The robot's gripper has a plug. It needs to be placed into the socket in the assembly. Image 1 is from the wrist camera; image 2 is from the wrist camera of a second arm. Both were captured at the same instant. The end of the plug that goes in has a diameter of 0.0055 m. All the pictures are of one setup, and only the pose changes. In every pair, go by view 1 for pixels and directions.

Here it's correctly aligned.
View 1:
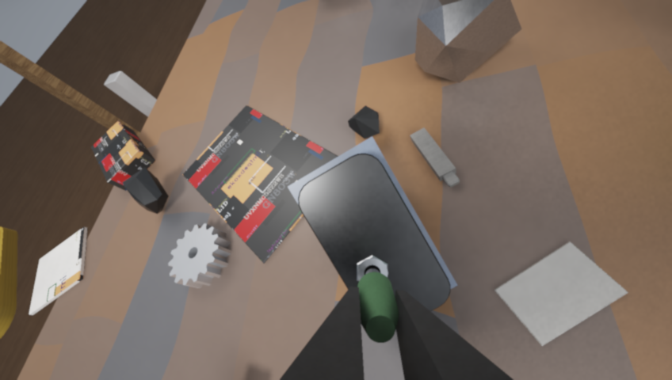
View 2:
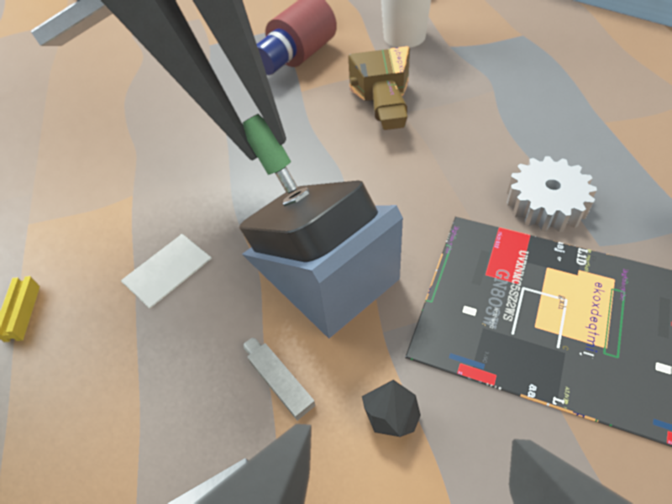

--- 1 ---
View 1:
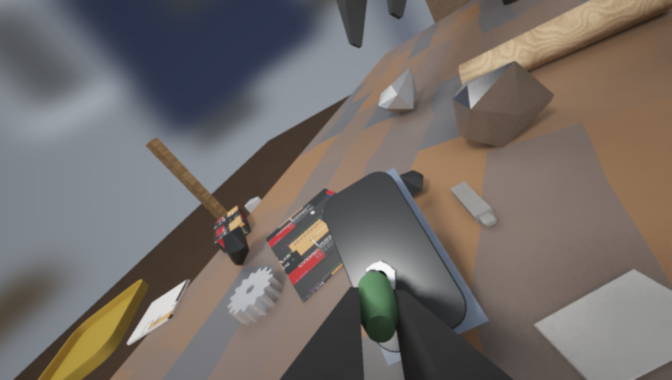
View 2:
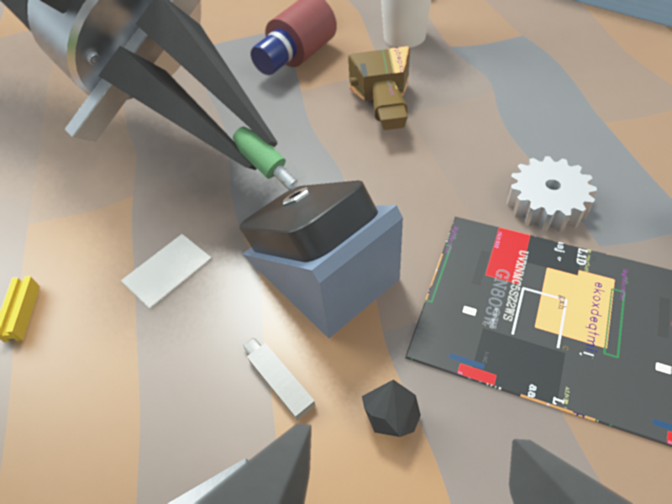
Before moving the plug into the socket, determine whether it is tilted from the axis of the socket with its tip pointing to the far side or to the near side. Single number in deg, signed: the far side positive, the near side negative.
25
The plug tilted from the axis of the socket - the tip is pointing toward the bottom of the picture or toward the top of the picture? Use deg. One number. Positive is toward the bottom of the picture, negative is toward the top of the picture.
-21
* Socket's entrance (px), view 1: (379, 278)
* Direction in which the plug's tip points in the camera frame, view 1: [0.07, -0.11, 0.99]

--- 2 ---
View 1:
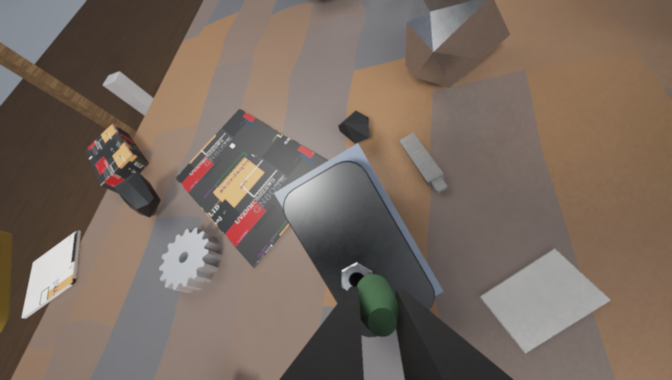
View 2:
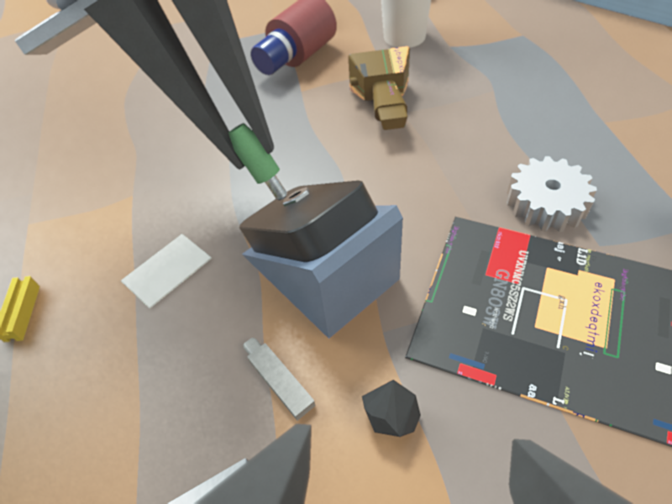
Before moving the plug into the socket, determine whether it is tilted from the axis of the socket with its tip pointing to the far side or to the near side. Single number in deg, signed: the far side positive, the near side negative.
7
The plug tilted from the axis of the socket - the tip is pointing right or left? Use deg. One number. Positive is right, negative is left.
-3
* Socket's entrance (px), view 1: (357, 280)
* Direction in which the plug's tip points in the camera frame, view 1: [0.03, 0.01, 1.00]

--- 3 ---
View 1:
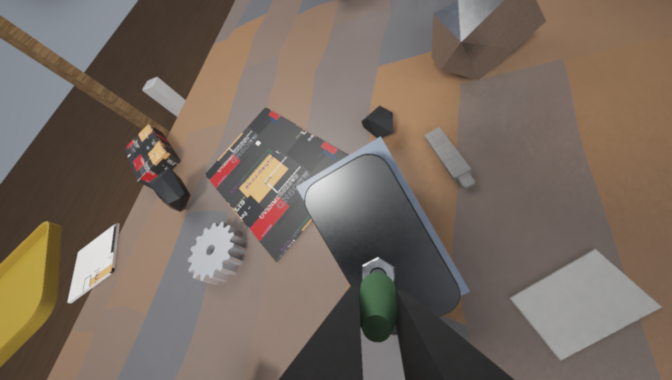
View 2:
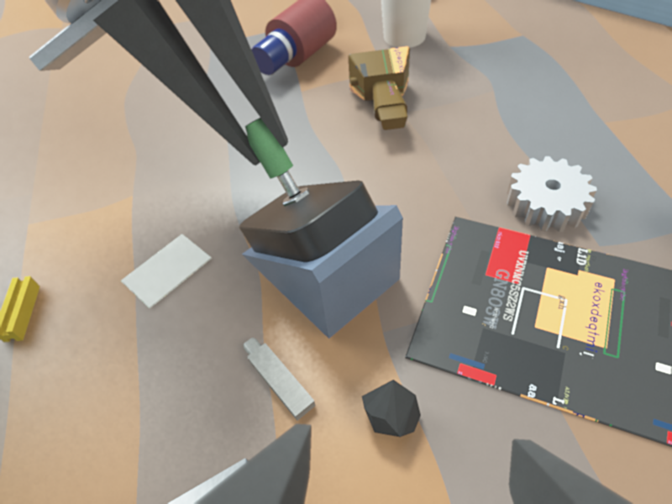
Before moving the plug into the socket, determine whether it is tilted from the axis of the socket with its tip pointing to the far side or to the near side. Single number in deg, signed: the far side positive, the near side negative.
0
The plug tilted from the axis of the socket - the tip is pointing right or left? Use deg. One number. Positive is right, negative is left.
0
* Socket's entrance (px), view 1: (378, 275)
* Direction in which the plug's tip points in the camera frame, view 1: [0.16, -0.10, 0.98]

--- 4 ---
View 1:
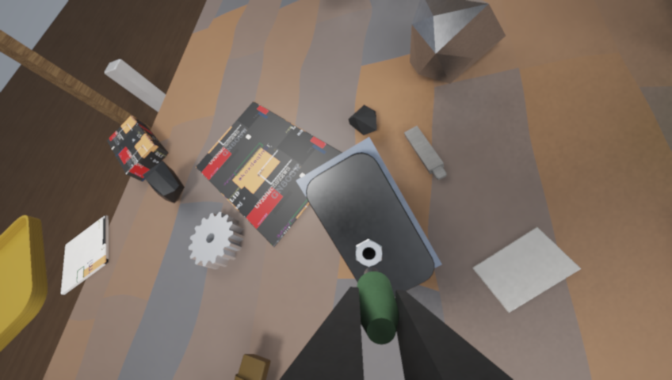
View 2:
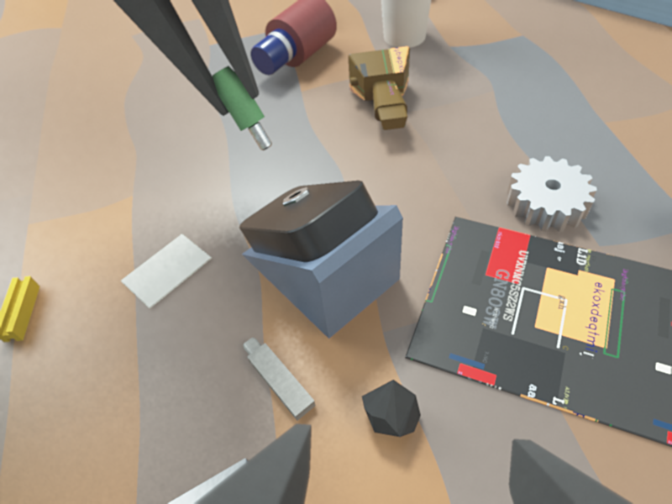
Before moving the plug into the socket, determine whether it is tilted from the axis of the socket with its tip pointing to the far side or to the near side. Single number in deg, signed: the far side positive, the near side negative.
0
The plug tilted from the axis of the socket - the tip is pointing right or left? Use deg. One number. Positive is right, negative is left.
-1
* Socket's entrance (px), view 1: (368, 253)
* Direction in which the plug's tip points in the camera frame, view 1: [0.05, -0.14, 0.99]
